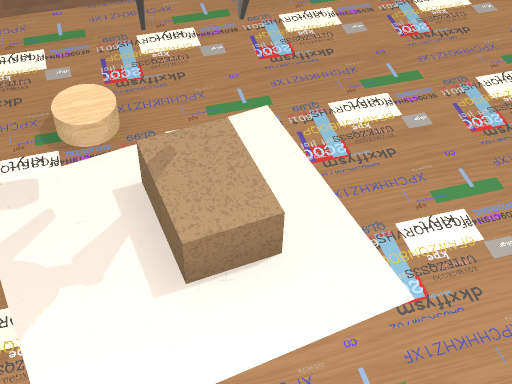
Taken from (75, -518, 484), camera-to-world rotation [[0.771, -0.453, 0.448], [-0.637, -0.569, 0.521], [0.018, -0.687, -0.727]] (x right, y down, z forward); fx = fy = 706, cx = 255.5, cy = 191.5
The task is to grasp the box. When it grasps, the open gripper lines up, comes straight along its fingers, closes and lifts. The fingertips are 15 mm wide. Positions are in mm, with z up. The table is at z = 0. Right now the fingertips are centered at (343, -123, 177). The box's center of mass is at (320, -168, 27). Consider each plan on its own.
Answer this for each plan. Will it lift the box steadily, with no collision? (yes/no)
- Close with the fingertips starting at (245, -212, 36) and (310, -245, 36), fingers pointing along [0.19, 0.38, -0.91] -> no
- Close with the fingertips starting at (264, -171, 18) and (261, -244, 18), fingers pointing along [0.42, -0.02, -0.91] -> no
